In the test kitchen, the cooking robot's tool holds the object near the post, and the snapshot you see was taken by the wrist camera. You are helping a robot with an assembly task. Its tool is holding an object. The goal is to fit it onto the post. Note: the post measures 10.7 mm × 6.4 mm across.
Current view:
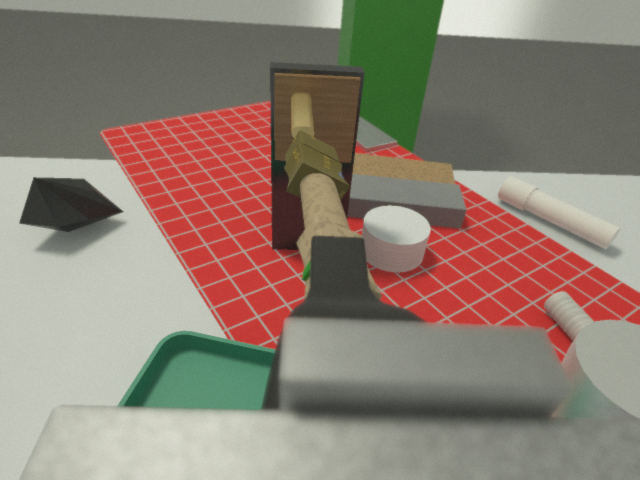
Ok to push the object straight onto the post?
No. Swing the object's back end 3.5° left and 3.0° farther from the camera, pivoting on its leading end. Roll it 27.2° counterclockwise, as seen from its back end. Move the object 3 mm left and 4 mm farther from the camera. Then push it straight on.
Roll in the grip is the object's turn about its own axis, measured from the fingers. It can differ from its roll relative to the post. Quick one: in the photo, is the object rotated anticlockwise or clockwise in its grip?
It's rotated clockwise in its grip.
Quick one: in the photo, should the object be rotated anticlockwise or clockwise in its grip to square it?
It should be rotated anticlockwise in its grip.
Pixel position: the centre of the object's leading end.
(310, 152)
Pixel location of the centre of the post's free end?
(303, 132)
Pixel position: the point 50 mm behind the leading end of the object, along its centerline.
(324, 214)
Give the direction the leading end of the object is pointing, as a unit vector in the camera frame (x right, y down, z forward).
[-0.12, -0.58, 0.80]
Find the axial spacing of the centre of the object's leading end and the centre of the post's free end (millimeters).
28 mm
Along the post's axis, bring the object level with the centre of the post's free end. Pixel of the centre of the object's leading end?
(308, 124)
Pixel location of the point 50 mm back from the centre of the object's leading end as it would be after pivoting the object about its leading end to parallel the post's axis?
(315, 221)
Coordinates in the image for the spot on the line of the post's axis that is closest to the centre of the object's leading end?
(304, 160)
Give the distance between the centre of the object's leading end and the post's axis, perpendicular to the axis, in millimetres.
5 mm
